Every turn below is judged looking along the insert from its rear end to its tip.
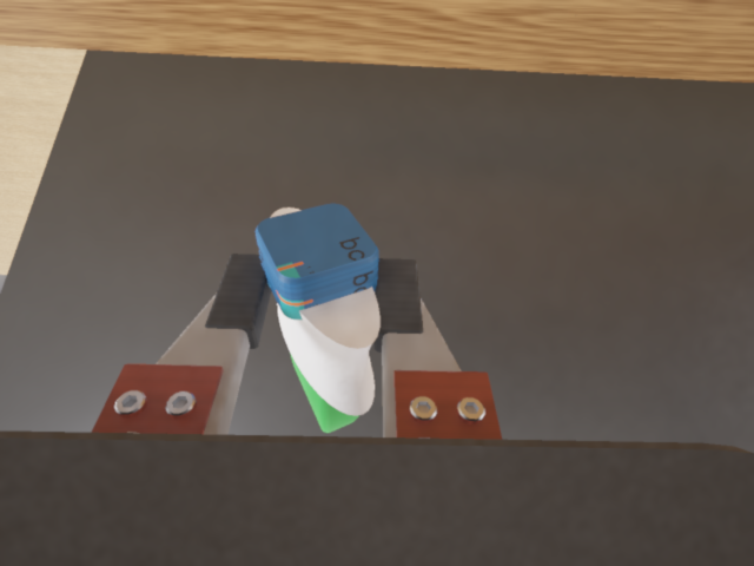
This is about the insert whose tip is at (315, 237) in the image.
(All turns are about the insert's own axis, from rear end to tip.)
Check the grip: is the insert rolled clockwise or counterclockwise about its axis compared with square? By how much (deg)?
clockwise, 27°
